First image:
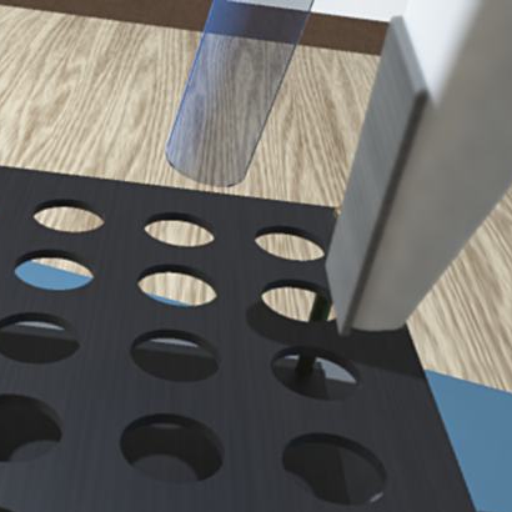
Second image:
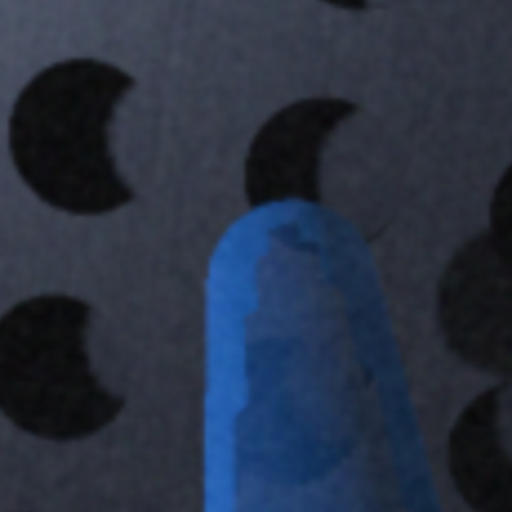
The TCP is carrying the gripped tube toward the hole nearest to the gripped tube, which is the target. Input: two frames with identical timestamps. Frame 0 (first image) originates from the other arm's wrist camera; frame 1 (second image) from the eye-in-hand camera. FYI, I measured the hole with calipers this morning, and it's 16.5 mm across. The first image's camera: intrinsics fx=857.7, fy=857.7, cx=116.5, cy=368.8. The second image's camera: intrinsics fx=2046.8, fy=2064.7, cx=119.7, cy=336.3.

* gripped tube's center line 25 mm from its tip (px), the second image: (302, 367)
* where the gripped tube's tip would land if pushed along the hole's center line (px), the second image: (325, 218)
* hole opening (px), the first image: (178, 284)
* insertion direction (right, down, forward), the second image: [0.21, -0.26, 0.94]
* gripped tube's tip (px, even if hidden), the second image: (291, 279)
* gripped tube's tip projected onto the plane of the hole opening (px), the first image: (182, 295)
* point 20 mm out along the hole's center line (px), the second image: (298, 217)
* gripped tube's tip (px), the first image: (203, 168)
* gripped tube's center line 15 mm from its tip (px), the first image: (231, 89)
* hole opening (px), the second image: (323, 177)

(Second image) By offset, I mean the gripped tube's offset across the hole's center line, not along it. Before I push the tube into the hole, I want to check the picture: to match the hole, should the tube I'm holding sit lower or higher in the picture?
higher

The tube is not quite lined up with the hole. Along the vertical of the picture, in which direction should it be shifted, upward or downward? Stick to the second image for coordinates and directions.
Upward

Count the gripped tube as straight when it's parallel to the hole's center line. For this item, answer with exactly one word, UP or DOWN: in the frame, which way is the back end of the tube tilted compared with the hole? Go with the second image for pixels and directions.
DOWN

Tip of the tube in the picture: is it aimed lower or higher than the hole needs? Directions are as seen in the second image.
higher
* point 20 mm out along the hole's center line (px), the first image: (192, 193)

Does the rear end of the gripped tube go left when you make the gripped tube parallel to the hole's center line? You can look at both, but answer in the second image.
yes
